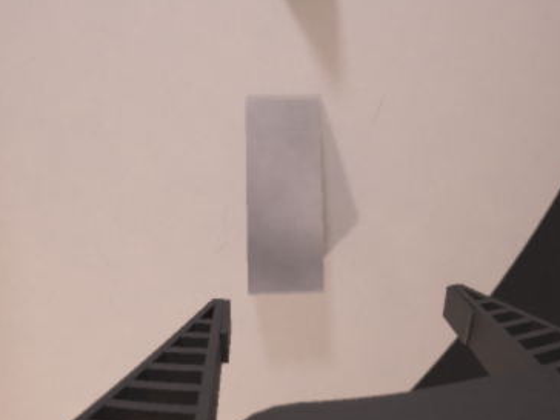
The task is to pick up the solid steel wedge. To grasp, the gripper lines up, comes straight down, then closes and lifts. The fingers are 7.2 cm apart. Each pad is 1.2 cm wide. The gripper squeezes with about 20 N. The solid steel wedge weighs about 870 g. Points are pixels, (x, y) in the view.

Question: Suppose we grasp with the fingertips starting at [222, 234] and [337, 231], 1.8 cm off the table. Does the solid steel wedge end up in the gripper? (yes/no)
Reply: yes
